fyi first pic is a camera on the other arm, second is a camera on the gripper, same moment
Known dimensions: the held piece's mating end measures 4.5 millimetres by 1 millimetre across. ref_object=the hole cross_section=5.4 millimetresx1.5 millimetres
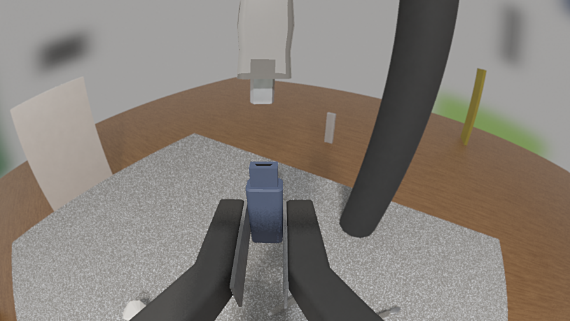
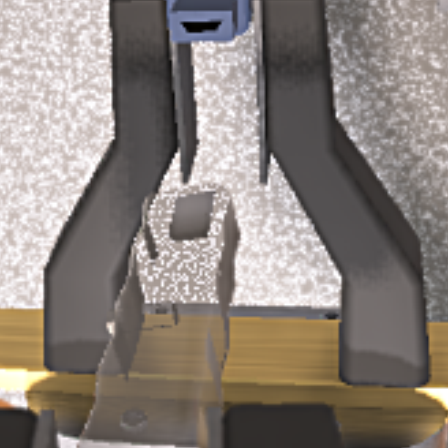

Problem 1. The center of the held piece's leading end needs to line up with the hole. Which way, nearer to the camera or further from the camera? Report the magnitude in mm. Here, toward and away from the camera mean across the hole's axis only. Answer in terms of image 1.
13.2 mm further
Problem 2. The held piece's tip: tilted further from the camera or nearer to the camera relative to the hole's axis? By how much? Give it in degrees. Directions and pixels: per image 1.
1.3 degrees further
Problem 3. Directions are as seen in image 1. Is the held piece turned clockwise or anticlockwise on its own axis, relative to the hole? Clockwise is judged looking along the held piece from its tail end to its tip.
Anticlockwise
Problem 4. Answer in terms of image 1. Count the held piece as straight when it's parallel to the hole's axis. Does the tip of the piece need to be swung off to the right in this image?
Yes.
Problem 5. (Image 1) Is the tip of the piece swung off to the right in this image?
No.
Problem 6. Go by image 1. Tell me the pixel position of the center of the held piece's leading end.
x=262, y=103
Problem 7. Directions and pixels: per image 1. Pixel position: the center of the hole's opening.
x=263, y=164
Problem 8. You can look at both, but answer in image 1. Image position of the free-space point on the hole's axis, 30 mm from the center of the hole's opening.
x=260, y=53
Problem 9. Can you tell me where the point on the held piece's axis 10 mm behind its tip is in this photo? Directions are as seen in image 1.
x=263, y=50
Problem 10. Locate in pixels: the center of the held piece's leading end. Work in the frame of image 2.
x=197, y=196
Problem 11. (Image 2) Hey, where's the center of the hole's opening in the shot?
x=201, y=26
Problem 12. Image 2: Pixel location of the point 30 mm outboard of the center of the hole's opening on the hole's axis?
x=162, y=123
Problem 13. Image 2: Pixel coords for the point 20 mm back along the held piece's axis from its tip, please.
x=177, y=301
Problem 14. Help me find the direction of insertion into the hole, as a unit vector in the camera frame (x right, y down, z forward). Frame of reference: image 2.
[0.17, -0.51, 0.84]
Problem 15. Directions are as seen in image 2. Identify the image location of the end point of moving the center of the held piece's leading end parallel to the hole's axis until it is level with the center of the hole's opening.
x=218, y=121
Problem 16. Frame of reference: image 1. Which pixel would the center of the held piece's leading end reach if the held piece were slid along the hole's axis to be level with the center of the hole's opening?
x=266, y=192
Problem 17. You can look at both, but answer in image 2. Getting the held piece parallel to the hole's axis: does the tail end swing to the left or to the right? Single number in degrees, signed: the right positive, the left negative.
-2.6
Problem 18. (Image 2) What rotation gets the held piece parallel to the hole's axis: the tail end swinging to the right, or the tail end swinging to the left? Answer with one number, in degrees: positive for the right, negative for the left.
-2.6
